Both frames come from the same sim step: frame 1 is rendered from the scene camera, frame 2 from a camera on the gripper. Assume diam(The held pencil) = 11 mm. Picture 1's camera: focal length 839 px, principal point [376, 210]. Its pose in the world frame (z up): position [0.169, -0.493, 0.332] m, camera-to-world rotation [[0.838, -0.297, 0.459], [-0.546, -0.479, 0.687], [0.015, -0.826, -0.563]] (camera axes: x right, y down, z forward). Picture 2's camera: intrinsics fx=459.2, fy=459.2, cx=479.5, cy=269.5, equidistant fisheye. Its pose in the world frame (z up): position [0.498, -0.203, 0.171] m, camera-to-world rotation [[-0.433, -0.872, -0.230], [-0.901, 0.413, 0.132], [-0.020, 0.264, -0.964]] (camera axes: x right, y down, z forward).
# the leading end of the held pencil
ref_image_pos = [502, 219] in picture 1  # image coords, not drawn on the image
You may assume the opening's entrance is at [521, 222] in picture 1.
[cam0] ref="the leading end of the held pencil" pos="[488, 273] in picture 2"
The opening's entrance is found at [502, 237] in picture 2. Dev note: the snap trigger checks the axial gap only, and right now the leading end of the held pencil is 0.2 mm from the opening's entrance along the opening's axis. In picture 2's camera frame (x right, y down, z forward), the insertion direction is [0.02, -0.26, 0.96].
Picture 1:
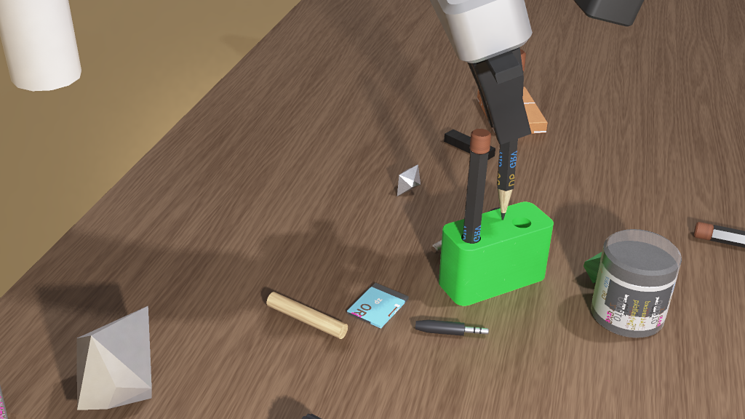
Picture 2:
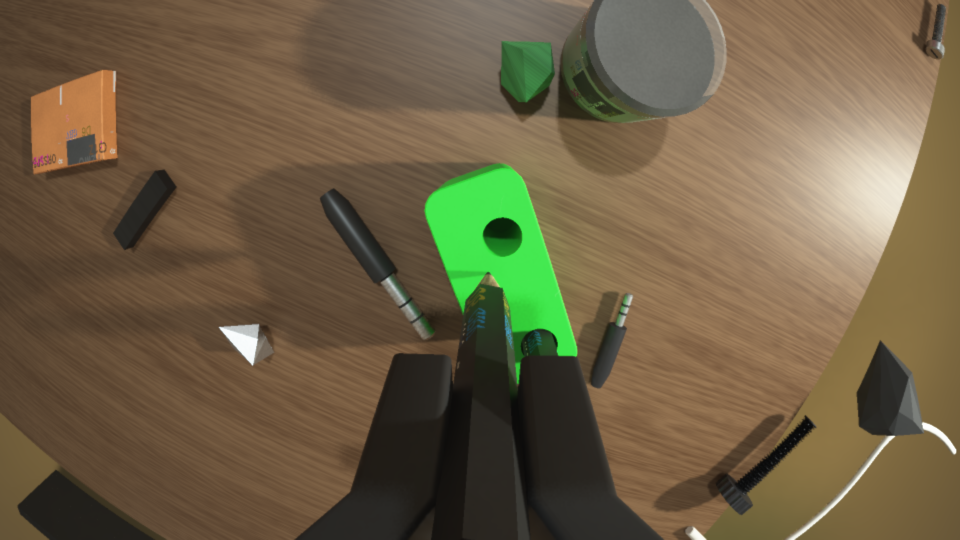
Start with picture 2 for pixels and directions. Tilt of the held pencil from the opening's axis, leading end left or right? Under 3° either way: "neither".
neither

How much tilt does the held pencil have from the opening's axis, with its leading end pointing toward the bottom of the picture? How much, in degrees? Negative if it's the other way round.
-2

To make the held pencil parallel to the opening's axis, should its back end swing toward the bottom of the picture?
no

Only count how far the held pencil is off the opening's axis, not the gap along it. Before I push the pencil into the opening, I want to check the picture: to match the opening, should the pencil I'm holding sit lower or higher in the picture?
higher
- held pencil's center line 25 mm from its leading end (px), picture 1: [505, 185]
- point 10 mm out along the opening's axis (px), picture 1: [523, 208]
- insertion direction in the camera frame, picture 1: [-0.02, 0.83, 0.56]
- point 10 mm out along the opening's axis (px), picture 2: [503, 244]
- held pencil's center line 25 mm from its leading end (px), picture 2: [487, 305]
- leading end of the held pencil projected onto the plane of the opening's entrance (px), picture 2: [488, 273]
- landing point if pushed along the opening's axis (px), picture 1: [502, 219]

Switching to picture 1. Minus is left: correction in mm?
11 mm
